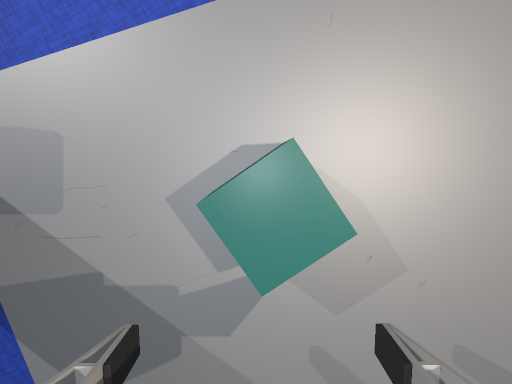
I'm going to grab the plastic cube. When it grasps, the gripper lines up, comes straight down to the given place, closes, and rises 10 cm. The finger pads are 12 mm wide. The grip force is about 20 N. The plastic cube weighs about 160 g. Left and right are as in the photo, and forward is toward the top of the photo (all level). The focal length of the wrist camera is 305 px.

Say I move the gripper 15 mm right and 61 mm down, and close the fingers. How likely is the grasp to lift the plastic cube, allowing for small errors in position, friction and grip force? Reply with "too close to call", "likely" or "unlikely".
unlikely

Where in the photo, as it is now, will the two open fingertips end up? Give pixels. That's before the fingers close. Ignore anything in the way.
(205, 276) and (359, 275)

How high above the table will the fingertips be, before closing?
33 mm

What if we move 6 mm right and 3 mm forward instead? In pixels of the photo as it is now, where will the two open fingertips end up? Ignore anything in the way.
(154, 331) and (389, 330)

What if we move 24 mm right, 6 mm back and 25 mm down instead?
(212, 319) and (404, 318)
